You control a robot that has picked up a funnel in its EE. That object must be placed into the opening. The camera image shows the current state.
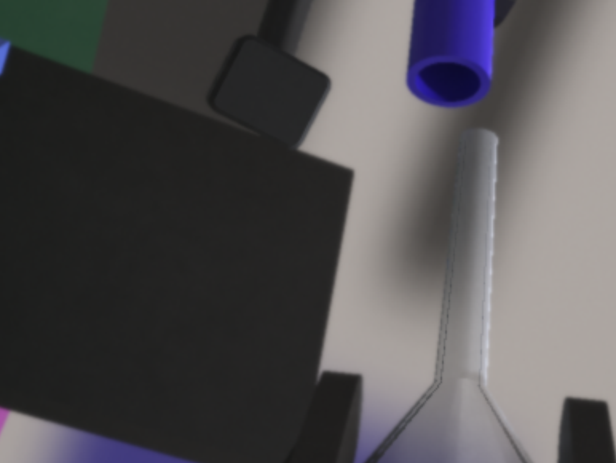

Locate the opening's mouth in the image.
(448, 82)

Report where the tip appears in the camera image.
(478, 137)

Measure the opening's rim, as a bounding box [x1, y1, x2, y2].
[415, 62, 480, 102]

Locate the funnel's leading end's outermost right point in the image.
(496, 139)

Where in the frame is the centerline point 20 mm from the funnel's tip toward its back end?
(469, 262)

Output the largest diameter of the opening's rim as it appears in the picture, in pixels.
65

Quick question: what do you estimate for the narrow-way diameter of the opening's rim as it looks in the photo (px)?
40

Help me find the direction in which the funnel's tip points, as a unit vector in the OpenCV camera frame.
[0.10, -0.88, 0.46]

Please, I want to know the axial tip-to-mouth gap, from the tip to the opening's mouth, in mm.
6.5

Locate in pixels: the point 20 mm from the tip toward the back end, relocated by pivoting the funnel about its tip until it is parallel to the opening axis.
(472, 259)

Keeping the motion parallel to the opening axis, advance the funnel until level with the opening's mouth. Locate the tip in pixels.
(480, 102)

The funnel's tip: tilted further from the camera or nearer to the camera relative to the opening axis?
Nearer

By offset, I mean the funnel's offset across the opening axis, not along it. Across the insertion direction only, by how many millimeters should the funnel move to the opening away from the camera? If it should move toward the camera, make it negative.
-4.4 mm

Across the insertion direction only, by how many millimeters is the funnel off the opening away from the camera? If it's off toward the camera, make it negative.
+4.4 mm

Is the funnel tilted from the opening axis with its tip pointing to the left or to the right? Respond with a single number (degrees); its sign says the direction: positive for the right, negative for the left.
1
